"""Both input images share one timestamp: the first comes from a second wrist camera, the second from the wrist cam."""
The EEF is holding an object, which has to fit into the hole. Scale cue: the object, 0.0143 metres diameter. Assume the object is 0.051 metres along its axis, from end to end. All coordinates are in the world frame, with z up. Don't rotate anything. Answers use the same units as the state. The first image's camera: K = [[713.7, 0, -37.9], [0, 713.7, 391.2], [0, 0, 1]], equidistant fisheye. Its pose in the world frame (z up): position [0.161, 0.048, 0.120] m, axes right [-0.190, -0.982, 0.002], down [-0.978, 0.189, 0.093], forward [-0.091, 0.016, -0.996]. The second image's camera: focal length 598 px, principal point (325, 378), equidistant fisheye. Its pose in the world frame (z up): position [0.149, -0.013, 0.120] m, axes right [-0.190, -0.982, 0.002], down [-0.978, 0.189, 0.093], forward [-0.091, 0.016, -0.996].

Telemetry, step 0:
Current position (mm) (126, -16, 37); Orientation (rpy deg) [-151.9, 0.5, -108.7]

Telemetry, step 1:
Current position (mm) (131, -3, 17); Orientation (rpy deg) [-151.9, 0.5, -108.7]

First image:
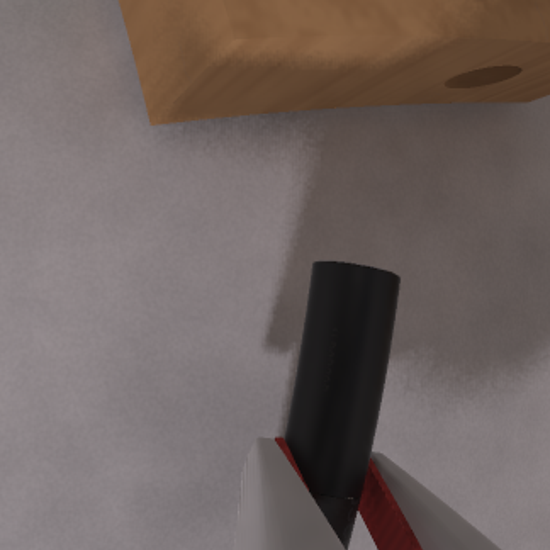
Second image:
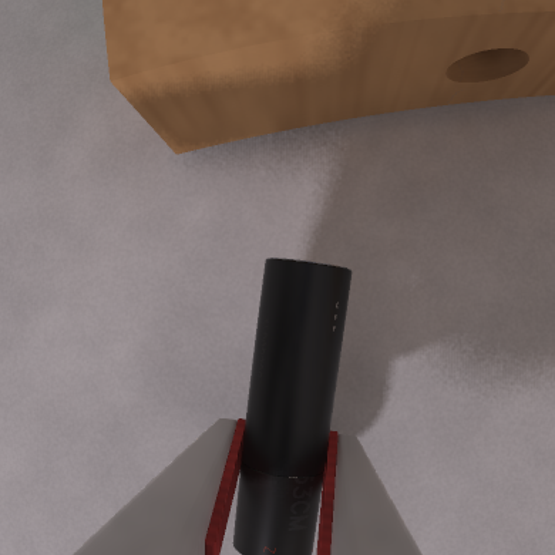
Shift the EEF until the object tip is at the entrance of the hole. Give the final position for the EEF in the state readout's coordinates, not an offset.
(161, -41, 16)
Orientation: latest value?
[-151.9, 0.5, -108.7]
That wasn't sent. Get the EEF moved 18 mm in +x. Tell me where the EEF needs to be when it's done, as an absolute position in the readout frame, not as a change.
(149, -3, 17)
